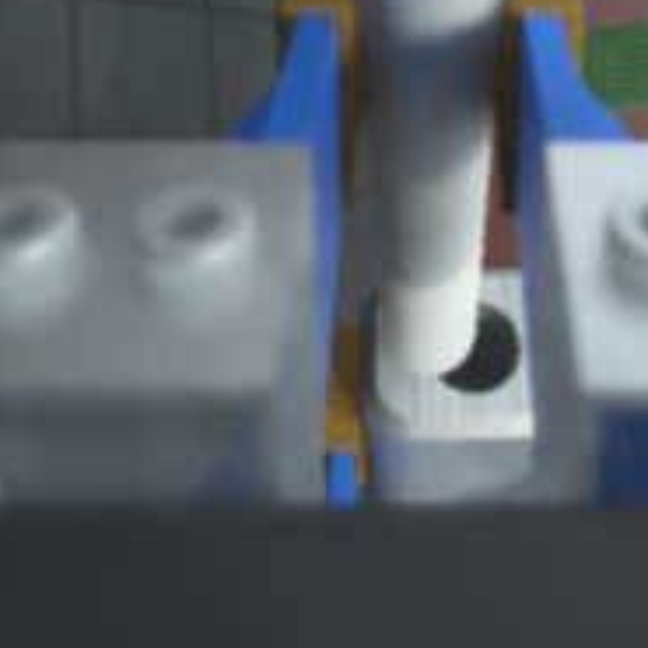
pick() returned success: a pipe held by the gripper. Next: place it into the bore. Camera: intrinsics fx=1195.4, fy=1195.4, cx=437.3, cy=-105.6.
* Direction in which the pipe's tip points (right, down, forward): [-0.01, 0.64, 0.77]
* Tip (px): [428, 327]
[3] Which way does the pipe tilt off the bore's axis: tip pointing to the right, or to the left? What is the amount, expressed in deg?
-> 0.8° right
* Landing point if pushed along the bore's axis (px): [428, 329]
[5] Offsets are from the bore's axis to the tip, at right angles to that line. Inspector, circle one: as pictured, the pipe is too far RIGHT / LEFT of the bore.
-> Left
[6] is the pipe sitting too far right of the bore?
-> no
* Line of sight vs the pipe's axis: 19.9°
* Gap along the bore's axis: 0.5 mm
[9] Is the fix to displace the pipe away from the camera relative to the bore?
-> No
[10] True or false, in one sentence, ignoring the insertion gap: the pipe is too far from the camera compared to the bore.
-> True, it is too far from the camera.
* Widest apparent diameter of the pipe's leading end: 92 px
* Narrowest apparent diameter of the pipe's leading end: 91 px
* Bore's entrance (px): [473, 346]
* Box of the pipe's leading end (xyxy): [382, 283, 474, 374]
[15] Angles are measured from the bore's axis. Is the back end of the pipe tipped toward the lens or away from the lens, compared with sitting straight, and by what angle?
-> Toward the lens, 3.8°
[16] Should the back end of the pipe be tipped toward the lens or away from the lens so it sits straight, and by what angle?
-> Away from the lens, 3.8°
